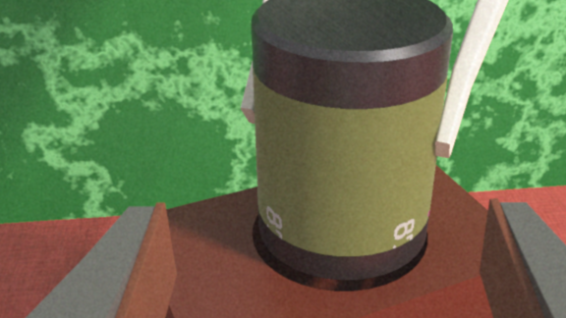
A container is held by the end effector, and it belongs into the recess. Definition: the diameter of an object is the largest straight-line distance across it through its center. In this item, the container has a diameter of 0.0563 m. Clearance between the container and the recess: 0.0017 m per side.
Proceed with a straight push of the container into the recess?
Yes. It's lined up and straight, so slide it straight in.

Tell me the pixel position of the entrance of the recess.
(339, 230)

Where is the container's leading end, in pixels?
(342, 227)

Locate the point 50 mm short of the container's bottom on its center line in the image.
(348, 95)

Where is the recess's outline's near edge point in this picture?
(337, 291)

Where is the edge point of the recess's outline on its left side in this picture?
(253, 226)

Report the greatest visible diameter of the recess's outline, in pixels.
176 px

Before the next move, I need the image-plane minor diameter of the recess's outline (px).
109 px

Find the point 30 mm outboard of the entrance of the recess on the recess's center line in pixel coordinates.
(343, 155)

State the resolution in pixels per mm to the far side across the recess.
1.8

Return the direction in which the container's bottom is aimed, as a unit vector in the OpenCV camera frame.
[-0.02, 0.84, 0.55]

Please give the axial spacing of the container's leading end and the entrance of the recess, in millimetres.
1.4 mm

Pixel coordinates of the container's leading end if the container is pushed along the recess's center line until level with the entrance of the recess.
(342, 230)

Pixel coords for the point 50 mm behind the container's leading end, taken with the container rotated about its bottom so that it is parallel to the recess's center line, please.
(348, 95)

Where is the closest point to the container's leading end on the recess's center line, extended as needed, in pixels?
(340, 227)
